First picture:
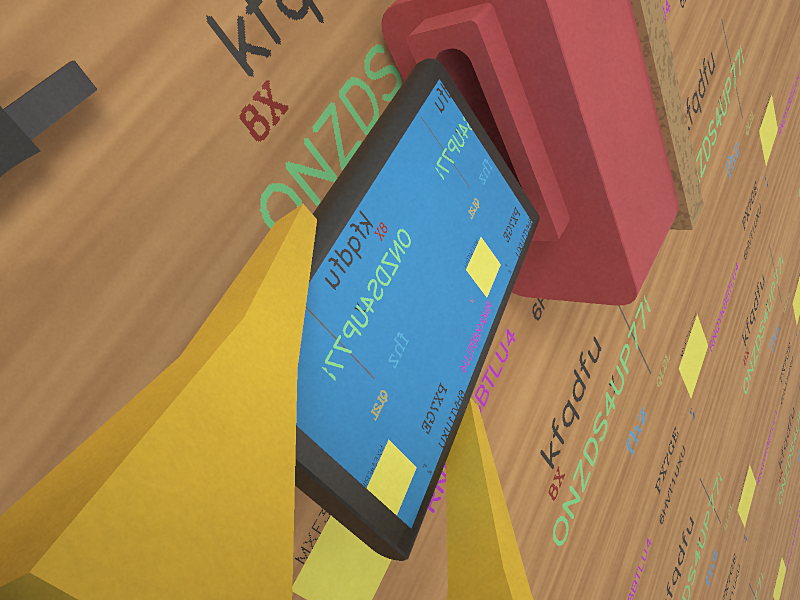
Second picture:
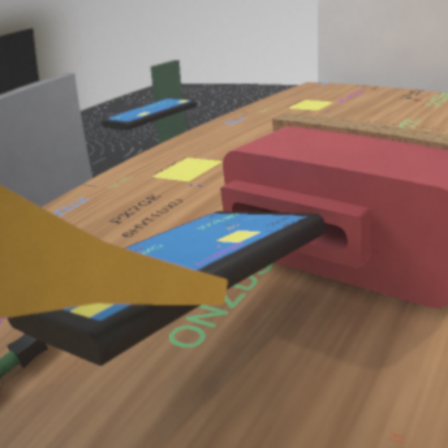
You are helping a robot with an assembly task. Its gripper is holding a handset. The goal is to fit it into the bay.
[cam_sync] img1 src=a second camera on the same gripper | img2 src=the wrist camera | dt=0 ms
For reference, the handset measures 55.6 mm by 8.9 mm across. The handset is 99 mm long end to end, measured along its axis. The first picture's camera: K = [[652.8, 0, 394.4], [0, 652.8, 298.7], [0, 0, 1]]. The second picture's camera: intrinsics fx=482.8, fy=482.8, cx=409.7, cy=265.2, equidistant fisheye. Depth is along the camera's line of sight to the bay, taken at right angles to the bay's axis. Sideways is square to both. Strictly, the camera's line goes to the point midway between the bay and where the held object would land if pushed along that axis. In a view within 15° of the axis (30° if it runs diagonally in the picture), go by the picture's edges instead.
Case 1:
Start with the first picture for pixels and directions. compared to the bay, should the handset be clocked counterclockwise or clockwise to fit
clockwise
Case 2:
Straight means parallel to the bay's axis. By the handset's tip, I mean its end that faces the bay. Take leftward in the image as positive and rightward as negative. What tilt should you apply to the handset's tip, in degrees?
-7.0°
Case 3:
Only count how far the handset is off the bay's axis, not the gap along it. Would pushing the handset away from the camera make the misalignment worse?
No
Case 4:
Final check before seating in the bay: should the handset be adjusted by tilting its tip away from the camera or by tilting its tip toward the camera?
It should be adjusted by tilting its tip 6.3° toward the camera.
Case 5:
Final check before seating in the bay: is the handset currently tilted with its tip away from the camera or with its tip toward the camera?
It is tilted with its tip 6.3° away from the camera.
